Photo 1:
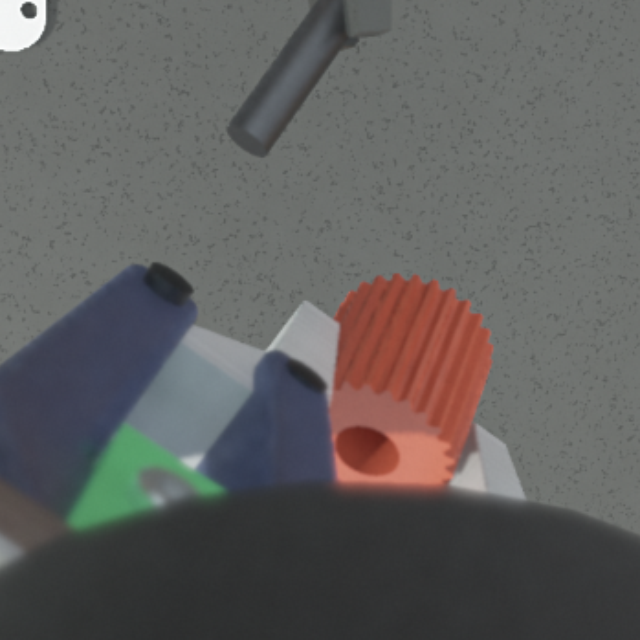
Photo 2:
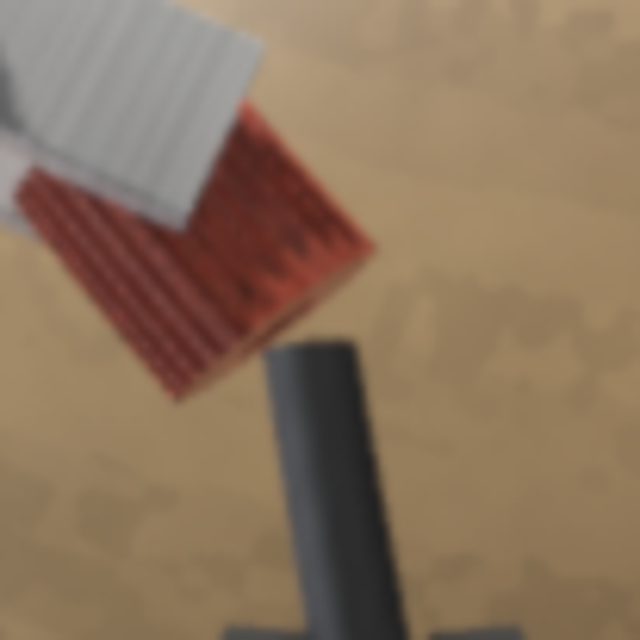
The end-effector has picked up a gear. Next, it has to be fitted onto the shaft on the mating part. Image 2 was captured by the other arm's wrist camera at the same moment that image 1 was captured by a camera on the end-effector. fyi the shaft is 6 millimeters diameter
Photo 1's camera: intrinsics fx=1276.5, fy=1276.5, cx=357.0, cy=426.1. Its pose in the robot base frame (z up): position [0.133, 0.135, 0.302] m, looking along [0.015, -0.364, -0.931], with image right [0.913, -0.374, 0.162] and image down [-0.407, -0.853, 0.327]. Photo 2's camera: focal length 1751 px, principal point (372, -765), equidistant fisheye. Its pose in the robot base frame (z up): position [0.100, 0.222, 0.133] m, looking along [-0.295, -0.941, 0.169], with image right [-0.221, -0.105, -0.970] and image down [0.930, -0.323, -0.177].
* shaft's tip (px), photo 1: (246, 141)
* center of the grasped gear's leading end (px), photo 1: (413, 339)
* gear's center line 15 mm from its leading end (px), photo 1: (381, 415)
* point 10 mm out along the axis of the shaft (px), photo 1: (201, 204)
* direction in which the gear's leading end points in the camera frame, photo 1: [0.29, -0.66, 0.69]
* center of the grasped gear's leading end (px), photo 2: (278, 327)
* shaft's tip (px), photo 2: (309, 347)
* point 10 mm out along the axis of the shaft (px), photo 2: (286, 201)
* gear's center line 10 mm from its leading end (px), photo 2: (199, 235)
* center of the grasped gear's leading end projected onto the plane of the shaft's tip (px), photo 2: (291, 410)
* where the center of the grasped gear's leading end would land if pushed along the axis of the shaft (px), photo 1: (442, 295)
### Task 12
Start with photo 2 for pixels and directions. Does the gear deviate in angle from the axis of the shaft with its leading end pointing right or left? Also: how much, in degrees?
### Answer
31 degrees right
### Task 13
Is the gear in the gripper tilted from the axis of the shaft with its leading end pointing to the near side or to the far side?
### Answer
far side
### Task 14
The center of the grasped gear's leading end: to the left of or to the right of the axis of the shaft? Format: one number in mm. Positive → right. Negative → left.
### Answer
-1.9
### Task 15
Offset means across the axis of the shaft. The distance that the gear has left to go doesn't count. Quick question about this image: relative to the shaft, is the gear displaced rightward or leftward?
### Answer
It's displaced leftward.
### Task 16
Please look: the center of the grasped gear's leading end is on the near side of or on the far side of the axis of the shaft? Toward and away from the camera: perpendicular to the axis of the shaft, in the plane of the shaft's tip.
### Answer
far side
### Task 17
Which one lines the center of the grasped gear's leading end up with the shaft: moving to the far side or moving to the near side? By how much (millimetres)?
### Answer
32.0 mm to the near side
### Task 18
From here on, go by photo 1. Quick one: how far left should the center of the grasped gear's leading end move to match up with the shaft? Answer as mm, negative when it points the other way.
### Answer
31.5
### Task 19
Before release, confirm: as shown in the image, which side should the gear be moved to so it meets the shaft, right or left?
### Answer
Left
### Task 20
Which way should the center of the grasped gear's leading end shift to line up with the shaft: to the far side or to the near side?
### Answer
near side
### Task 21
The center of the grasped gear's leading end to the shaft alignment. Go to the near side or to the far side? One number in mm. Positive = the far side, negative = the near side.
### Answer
-5.7
